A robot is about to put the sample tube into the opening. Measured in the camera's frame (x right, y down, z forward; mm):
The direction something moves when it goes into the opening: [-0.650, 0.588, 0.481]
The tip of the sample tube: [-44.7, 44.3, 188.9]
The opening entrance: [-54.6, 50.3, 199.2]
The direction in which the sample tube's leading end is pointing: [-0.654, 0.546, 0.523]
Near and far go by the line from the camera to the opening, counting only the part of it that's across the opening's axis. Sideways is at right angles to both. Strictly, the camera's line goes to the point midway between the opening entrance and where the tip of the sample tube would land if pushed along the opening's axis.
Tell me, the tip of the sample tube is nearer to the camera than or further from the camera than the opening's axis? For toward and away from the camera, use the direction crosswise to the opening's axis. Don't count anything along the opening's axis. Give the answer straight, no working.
nearer
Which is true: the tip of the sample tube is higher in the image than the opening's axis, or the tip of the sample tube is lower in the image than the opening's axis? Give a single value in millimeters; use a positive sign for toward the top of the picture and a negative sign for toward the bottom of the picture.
-2.3
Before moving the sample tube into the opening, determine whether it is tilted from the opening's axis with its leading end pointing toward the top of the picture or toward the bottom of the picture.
up
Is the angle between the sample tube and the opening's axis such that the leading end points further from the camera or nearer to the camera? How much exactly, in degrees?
3 degrees further
